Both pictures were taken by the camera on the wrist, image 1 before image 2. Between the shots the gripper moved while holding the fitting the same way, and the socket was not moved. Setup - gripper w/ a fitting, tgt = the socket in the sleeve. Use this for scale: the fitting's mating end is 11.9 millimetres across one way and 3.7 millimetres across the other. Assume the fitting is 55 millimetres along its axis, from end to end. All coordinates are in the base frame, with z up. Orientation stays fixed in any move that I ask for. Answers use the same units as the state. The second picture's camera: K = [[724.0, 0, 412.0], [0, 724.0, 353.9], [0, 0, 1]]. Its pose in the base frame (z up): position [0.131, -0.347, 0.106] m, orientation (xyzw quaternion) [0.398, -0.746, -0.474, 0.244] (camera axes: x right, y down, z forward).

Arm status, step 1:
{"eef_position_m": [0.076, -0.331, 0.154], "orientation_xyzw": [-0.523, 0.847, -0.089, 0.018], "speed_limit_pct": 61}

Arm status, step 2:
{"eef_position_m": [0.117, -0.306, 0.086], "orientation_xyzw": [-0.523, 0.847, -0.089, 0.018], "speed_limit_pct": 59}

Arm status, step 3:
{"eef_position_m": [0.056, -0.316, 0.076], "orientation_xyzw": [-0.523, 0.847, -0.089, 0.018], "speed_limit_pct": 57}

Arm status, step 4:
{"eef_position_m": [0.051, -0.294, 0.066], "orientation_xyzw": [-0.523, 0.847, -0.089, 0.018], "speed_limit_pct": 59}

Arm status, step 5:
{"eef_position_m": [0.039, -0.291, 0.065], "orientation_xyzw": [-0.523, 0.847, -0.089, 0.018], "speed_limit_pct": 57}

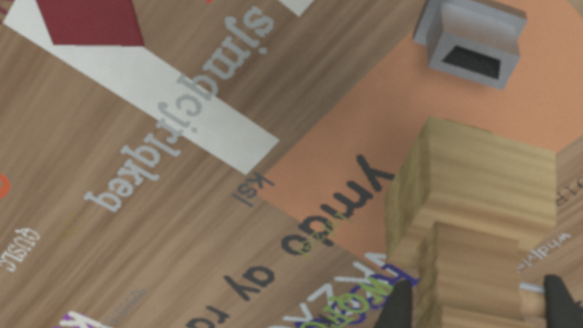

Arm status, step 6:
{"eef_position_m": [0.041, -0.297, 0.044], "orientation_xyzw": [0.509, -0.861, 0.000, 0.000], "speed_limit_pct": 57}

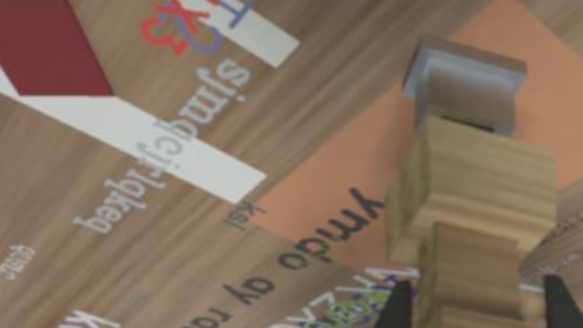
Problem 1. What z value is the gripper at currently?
0.044 m

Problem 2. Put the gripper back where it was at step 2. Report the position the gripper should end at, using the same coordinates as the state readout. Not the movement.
[0.117, -0.306, 0.086]
